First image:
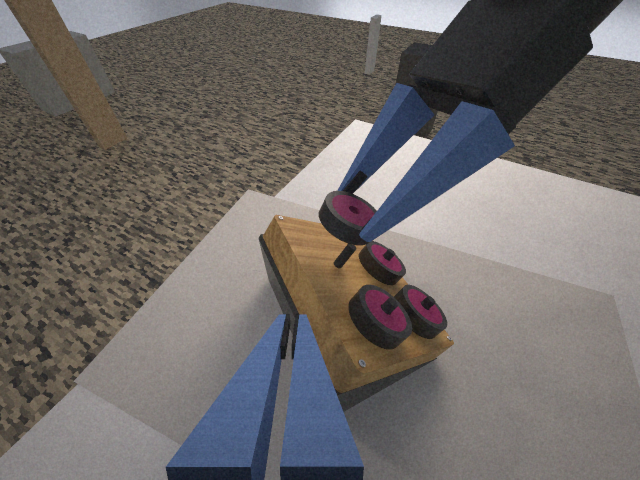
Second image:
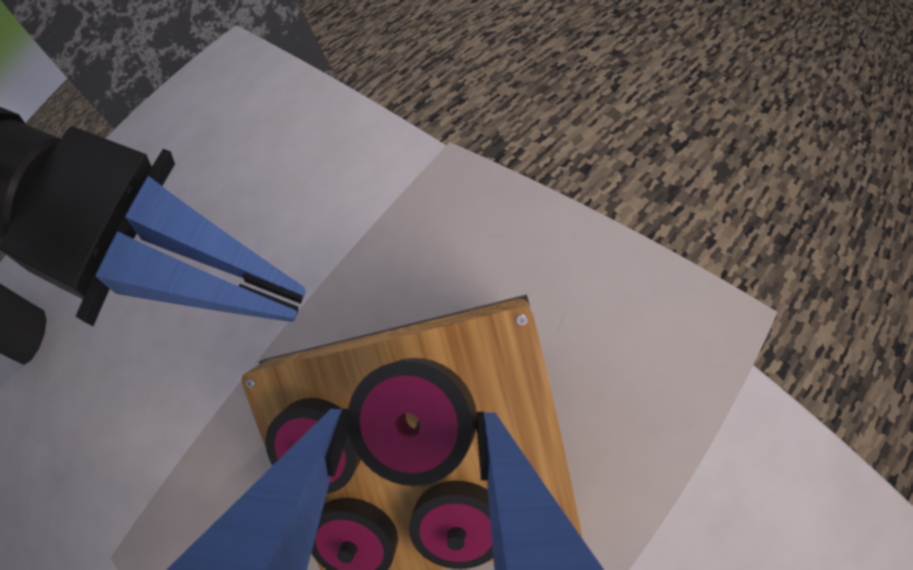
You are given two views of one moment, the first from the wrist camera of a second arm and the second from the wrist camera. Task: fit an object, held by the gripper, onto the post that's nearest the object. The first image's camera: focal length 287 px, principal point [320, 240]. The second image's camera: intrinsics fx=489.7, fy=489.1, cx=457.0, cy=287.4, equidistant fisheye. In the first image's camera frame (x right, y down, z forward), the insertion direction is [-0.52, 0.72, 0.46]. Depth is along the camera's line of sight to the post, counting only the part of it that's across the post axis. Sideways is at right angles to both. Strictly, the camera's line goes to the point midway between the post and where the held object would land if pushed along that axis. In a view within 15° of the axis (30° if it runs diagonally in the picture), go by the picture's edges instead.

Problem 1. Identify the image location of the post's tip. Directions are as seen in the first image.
[352, 246]

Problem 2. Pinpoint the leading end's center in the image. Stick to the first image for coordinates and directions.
[346, 224]

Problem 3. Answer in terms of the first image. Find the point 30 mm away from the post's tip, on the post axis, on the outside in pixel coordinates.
[374, 218]

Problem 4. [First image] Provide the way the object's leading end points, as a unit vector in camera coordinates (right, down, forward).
[-0.38, 0.70, 0.60]

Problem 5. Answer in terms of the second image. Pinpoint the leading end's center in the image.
[417, 417]

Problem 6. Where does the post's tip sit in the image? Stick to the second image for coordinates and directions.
[420, 440]

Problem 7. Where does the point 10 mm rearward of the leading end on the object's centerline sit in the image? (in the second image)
[410, 422]

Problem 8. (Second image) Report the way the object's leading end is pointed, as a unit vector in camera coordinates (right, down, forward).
[0.16, 0.05, 0.99]

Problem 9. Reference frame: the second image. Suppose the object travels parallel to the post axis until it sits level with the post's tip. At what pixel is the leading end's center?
[423, 402]

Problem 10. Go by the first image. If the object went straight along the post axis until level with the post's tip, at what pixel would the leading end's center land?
[335, 239]

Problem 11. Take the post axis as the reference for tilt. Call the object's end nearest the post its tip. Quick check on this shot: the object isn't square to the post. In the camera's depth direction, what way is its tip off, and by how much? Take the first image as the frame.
Away from the camera, 10.5°

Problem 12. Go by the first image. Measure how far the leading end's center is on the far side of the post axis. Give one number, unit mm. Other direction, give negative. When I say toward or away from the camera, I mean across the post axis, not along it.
-9.6

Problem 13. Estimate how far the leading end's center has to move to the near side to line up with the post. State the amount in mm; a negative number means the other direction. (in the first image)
-9.6

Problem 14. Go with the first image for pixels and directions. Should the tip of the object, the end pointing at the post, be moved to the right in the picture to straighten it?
No

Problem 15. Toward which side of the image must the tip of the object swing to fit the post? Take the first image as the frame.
Left

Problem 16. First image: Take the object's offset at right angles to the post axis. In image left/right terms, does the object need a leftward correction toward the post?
No

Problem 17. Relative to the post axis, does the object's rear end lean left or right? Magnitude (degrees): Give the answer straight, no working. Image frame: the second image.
left, 8.3°

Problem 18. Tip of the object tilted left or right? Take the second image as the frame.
Right
